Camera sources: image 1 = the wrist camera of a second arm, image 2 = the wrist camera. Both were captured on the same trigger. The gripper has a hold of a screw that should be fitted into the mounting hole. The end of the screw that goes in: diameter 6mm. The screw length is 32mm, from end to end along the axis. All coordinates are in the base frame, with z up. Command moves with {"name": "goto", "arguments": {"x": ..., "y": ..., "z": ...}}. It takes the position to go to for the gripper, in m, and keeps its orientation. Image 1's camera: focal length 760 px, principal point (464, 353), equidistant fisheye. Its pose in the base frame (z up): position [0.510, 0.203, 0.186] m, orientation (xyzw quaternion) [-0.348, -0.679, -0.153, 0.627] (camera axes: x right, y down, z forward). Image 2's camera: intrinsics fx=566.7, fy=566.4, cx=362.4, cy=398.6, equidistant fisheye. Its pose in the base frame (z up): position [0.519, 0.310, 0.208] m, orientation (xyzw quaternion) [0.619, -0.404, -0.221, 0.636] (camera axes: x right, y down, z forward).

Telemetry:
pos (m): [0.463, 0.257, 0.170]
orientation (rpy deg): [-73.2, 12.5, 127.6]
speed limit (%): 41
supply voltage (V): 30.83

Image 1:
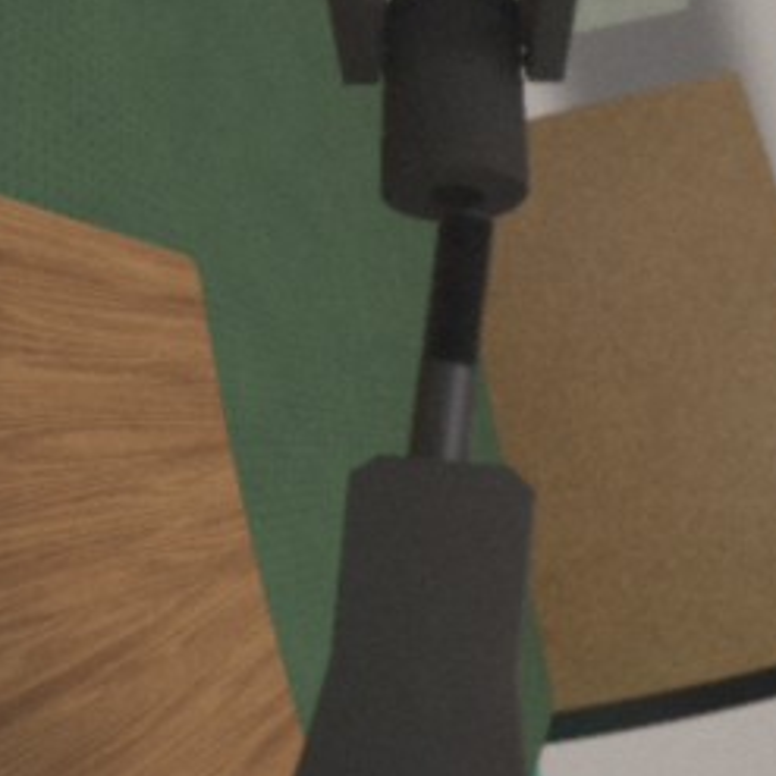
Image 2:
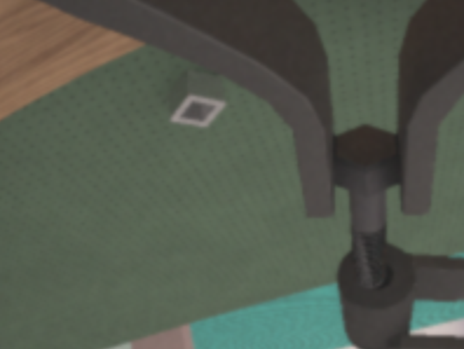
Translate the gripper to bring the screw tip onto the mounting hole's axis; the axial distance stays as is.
{"name": "goto", "arguments": {"x": 0.464, "y": 0.256, "z": 0.169}}
